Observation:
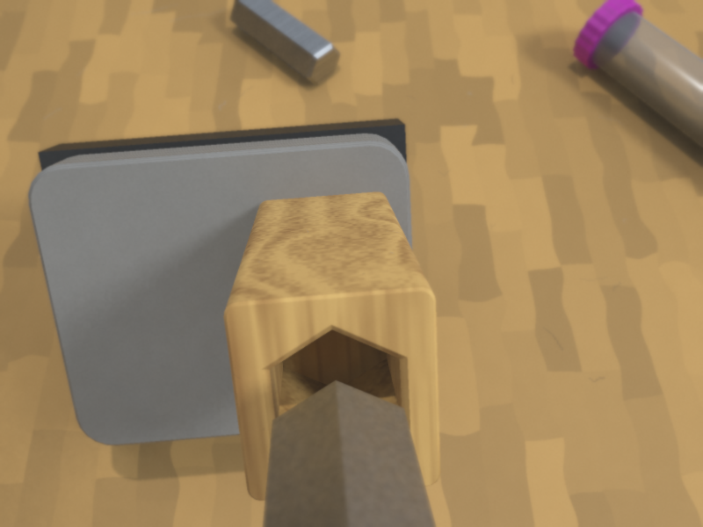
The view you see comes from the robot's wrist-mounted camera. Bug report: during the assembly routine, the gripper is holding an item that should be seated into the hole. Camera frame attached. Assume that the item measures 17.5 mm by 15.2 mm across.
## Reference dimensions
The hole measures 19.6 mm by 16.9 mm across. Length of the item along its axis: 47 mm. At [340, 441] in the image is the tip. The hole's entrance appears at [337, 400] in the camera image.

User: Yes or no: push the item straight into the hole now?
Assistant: Yes. It's lined up and straight, so guide it straight in.
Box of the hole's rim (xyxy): [270, 336, 403, 461]
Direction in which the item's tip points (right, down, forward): [-0.06, -0.30, 0.95]
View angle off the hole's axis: 30 degrees
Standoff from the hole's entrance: 8 mm
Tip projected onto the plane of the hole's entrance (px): [337, 404]
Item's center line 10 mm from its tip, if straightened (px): [344, 496]
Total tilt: 0 degrees
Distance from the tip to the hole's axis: 1 mm
